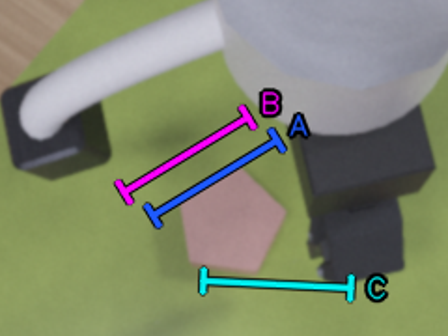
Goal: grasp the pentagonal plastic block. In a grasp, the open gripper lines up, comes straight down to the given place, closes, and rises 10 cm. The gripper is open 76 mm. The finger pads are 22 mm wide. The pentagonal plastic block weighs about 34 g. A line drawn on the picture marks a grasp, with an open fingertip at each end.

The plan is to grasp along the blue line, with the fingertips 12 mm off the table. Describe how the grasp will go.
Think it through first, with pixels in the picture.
Open fingertips: (152, 215) and (277, 140)
Way in: clear.
The fingers overlap it by 7 mm from their tips.
Width at the pads: 39 mm
Once gripped, the pads press on it about 20° from head-on.
Weight: about 34 g
Center of mass: (230, 224), 20 mm horizontally from the middle of where it's gripped
The pads can hold that.
Answer: It's held firmly, and lifts cleanly.
